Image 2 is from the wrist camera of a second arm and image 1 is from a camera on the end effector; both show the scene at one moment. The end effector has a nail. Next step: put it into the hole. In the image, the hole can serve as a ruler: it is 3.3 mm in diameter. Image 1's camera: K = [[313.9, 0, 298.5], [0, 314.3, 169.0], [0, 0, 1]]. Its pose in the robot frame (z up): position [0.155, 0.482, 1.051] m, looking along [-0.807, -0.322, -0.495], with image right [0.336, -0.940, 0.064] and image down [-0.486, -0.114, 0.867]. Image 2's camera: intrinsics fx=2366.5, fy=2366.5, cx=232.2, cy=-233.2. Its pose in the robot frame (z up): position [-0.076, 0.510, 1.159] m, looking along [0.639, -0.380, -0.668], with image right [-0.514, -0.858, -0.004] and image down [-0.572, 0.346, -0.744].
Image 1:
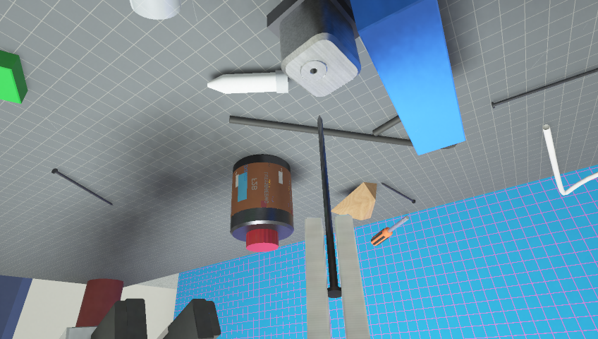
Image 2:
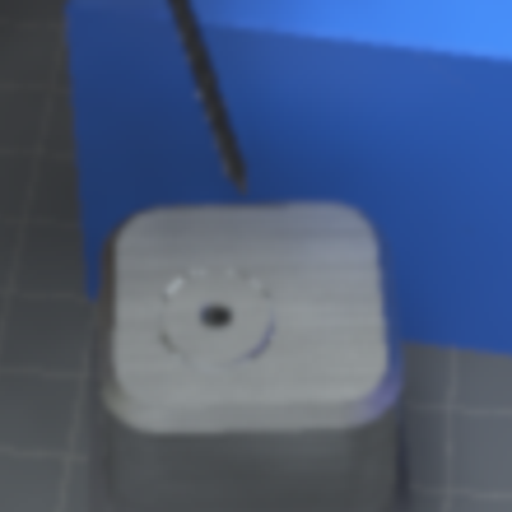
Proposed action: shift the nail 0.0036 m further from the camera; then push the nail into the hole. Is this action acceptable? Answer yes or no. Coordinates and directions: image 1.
No. That move goes the wrong way. Swing the nail's back end 15° further from the camera, pivoting on its leading end. Shift the nail 0.0036 m nearer to the camera. Then push it straight in.
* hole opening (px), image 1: (313, 71)
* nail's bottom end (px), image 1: (319, 115)
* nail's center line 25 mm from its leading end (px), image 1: (322, 153)
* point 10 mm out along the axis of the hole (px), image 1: (315, 86)
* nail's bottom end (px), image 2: (244, 194)
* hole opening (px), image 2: (216, 315)
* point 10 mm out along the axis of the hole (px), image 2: (215, 261)
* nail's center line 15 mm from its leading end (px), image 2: (209, 91)
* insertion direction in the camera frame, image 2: [0.00, 0.74, 0.67]
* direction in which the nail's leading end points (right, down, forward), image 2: [0.24, 0.80, 0.56]
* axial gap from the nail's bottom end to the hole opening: 0.0240 m
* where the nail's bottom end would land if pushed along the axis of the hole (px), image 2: (244, 328)
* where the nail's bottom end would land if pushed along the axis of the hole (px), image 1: (314, 76)
